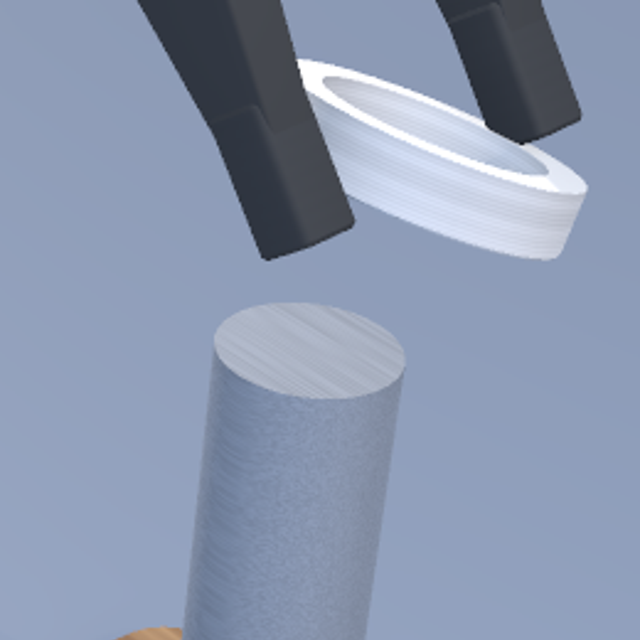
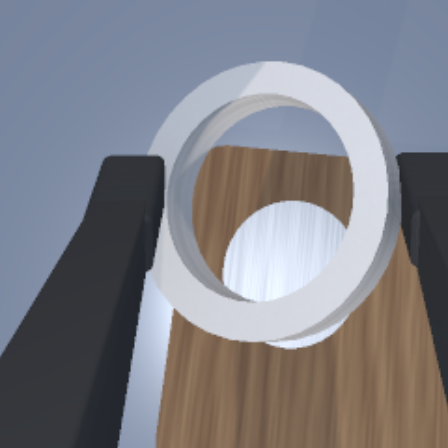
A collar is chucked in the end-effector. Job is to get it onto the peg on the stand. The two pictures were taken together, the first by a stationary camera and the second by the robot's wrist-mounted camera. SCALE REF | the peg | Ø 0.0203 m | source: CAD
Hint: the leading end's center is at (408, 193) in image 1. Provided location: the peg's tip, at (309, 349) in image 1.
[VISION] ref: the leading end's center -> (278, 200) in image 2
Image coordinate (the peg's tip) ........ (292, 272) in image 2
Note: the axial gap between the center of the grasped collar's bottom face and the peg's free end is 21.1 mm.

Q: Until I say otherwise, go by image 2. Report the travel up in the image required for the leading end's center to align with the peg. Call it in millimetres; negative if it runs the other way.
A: -8
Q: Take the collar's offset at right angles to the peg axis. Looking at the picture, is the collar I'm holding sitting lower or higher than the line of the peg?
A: higher
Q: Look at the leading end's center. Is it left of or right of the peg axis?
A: left
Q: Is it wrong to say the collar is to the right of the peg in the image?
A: Yes
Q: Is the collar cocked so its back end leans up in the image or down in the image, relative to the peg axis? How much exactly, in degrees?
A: 2 degrees up
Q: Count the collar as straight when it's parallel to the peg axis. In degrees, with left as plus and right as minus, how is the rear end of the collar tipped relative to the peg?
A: +21°
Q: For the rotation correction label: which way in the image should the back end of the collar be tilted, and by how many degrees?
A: Right, 21°
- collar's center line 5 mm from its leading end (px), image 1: (426, 147)
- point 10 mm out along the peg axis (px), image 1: (320, 266)
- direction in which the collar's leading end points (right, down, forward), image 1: [-0.37, 0.88, 0.30]
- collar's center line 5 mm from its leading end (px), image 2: (264, 195)
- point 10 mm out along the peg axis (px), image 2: (294, 270)
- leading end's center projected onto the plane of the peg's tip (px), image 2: (276, 214)
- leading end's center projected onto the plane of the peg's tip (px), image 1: (382, 373)
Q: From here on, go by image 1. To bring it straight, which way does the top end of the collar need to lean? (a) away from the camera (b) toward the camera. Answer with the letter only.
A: b
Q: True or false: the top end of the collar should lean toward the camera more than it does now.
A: True
